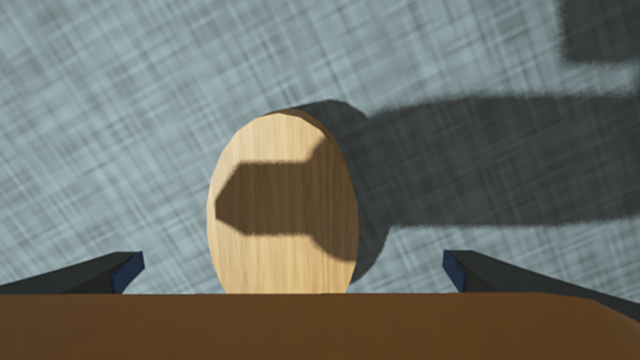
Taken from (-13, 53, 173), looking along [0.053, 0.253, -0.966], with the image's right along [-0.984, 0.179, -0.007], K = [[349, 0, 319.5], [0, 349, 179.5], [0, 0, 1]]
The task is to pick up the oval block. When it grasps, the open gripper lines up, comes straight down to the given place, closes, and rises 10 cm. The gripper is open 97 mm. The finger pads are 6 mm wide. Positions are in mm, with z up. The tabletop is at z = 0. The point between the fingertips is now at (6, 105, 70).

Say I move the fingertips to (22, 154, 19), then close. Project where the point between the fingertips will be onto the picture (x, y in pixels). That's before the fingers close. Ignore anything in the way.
(289, 302)

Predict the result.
It slips out as the fingers close.

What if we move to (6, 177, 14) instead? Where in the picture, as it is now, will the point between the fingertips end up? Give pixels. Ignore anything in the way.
(328, 329)

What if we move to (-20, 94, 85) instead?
(375, 232)

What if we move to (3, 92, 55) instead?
(297, 206)

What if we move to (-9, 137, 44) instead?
(349, 292)
